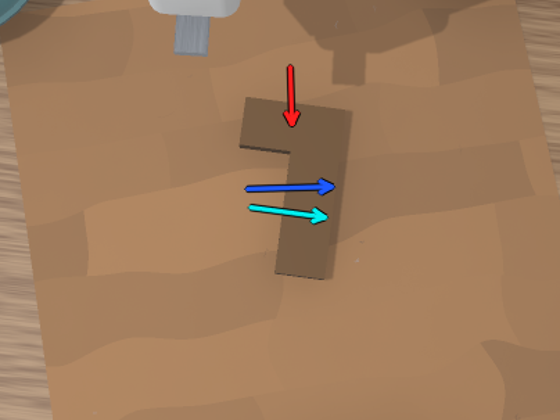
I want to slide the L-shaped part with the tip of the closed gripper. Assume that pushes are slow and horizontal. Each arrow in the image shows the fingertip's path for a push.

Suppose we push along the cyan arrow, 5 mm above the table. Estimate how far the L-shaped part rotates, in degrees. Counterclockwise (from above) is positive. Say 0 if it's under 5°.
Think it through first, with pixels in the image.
The push goes from [251, 207] to [324, 217].
In the image, it goes mostly right.
The center of mass is at [300, 176].
The push's line passes below the center of mass.
Pushing right, below the center of mass, turns it counterclockwise.
Answer: 33
